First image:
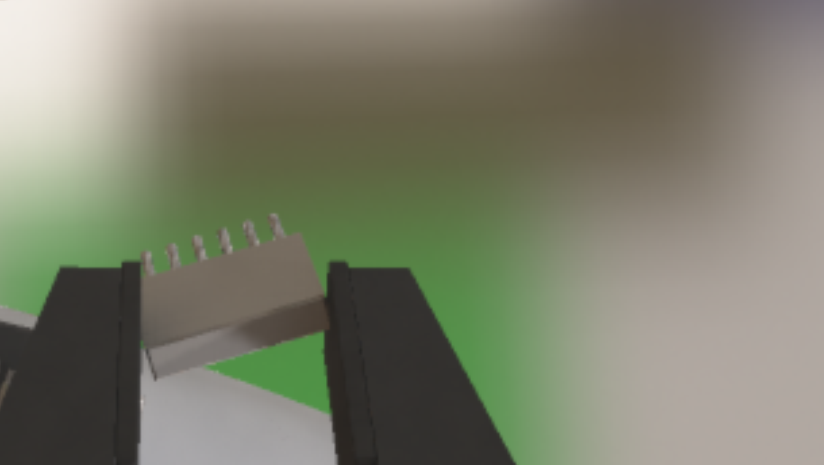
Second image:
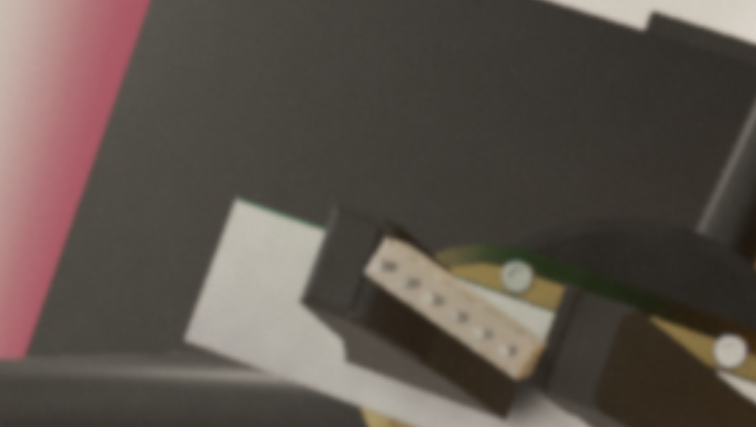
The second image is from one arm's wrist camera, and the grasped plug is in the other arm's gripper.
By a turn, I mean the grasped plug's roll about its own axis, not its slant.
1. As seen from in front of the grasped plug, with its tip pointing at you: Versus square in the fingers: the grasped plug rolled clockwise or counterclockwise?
Clockwise

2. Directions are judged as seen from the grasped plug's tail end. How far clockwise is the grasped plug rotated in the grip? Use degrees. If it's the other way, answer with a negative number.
-15

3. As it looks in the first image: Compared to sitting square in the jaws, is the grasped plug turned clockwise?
No

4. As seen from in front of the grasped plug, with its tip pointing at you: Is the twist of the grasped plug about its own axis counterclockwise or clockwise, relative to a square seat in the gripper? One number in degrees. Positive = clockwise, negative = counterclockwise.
15
